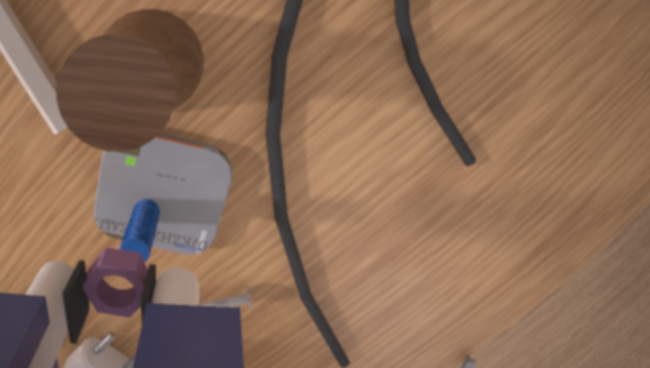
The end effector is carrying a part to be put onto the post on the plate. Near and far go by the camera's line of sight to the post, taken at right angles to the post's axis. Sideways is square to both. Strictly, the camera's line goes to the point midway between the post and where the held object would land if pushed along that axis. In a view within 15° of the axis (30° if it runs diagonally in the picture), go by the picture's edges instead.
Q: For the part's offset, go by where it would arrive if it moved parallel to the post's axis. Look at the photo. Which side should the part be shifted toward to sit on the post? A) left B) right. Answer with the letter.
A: B
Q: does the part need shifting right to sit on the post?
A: yes
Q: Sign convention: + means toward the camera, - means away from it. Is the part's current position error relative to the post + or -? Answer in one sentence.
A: The error is +.
